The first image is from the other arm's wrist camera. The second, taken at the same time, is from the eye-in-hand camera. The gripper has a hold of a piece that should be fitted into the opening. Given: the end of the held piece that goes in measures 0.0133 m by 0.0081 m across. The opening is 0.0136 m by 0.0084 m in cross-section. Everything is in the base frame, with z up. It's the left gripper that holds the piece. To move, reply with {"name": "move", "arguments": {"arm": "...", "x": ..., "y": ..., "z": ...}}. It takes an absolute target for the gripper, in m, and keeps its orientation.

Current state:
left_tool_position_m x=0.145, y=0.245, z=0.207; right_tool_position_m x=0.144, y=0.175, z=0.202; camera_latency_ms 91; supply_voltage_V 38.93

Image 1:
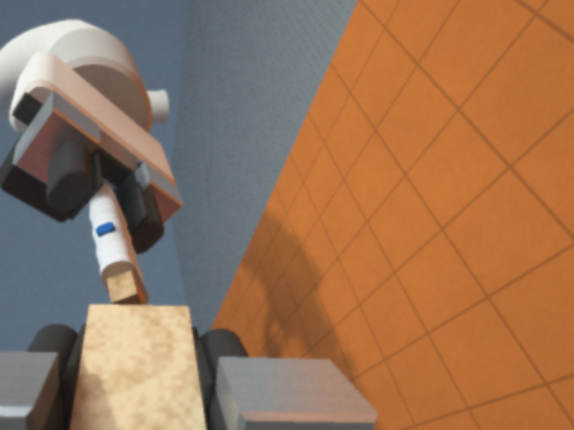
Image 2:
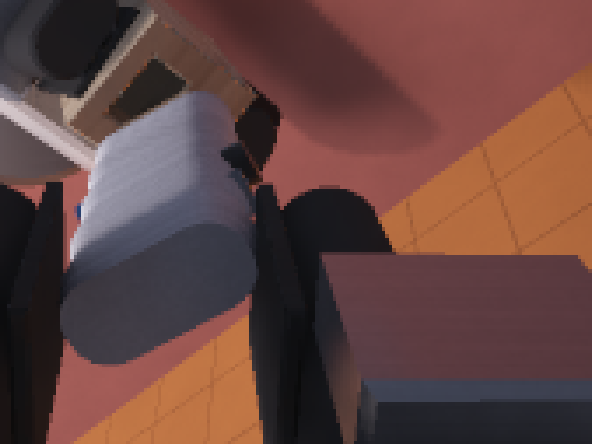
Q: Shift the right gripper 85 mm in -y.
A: {"name": "move", "arguments": {"arm": "right", "x": 0.144, "y": 0.090, "z": 0.202}}
